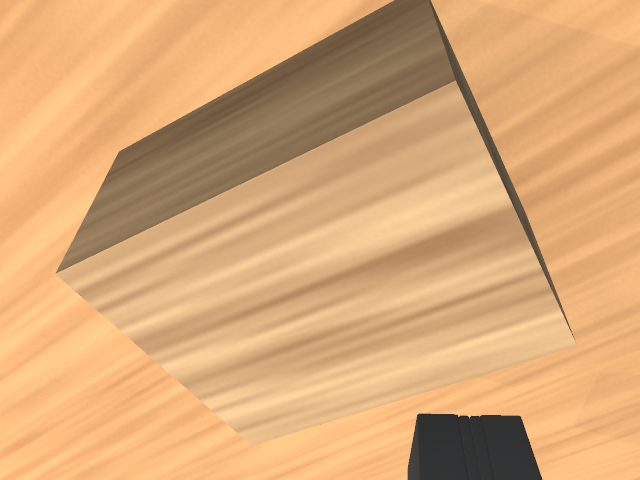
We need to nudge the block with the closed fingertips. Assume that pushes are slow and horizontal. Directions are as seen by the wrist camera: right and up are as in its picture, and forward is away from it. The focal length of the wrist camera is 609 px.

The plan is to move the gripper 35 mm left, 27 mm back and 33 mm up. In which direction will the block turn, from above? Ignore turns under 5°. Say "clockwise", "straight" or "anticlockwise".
clockwise
